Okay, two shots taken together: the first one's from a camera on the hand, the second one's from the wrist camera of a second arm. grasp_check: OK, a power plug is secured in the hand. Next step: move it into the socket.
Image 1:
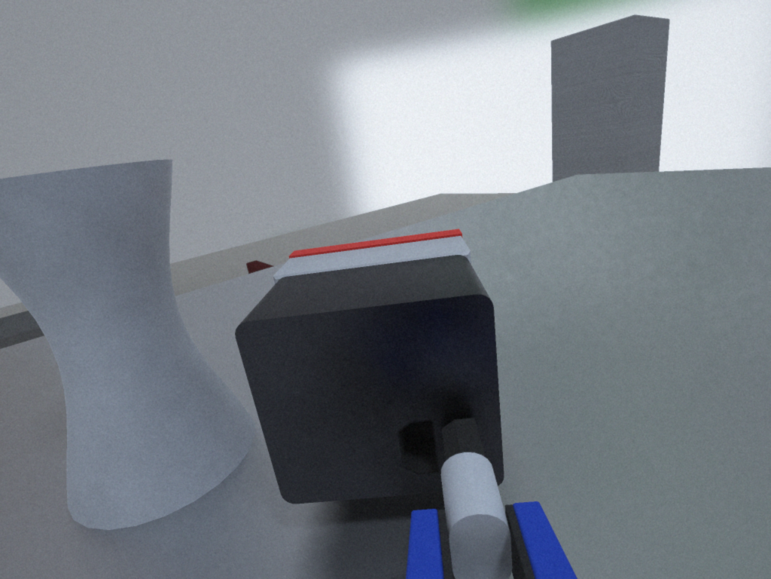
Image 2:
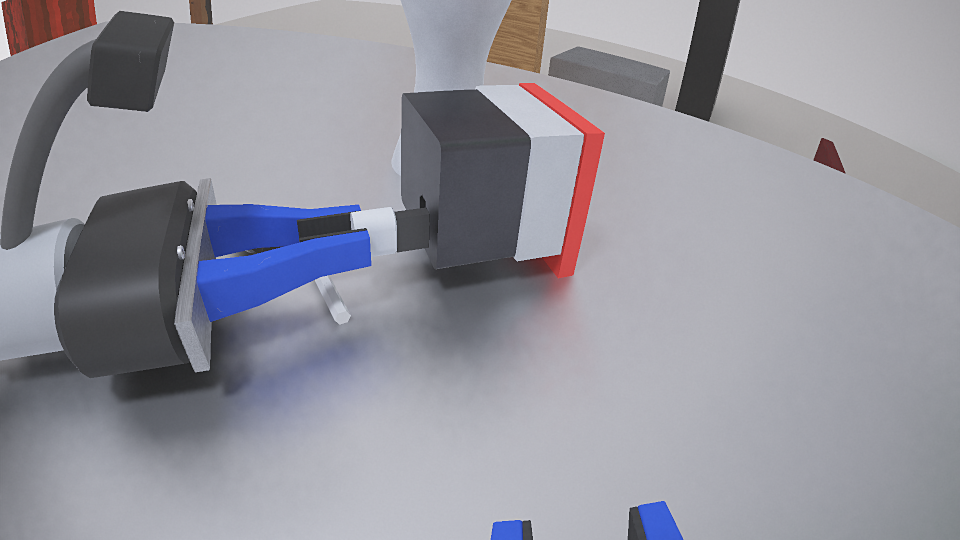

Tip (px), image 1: (460, 444)
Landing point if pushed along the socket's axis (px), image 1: (459, 441)
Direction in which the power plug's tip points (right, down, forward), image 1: [0.04, -0.33, 0.94]
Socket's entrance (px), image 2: (422, 213)
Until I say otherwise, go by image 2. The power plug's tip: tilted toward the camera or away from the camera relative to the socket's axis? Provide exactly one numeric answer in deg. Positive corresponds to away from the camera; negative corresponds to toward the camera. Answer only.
0
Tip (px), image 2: (426, 225)
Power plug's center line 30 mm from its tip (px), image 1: (479, 548)
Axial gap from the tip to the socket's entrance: 1.3 mm
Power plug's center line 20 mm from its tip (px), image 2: (380, 232)
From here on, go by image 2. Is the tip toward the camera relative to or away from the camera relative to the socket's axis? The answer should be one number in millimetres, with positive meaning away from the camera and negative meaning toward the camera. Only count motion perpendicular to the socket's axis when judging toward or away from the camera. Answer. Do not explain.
-10.0
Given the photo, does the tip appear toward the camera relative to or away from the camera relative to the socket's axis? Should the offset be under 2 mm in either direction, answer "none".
Toward
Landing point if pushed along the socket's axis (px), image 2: (429, 225)
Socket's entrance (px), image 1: (418, 448)
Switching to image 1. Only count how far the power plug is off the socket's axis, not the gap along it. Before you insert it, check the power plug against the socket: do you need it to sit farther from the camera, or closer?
Farther
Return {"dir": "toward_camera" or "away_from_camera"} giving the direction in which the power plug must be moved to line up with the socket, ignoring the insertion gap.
{"dir": "away_from_camera"}
